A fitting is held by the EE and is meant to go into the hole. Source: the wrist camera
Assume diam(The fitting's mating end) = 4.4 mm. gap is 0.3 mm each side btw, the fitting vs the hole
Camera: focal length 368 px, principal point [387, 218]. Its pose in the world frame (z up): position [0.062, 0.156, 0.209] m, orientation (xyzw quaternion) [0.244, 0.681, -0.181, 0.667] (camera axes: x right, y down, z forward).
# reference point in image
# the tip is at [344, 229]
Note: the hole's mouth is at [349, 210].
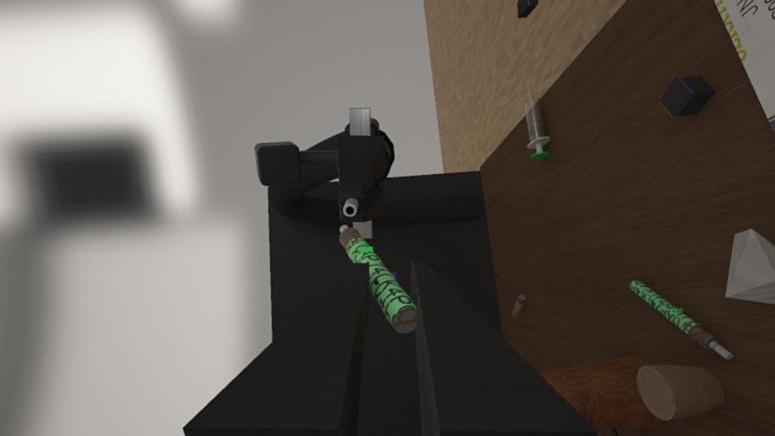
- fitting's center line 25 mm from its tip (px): [357, 249]
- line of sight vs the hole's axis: 20 degrees
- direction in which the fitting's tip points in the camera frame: [-0.34, -0.31, 0.89]
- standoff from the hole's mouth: 28 mm
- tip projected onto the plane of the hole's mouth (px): [350, 210]

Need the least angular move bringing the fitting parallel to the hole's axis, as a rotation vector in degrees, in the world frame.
[17, 12, 1]

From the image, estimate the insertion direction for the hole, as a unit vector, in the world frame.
[0.57, -0.82, -0.08]

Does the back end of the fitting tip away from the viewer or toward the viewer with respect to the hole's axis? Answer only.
toward

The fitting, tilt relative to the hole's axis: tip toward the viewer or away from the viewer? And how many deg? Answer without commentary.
7 degrees away

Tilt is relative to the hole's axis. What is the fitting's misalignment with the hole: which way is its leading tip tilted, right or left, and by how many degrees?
Left, 19 degrees
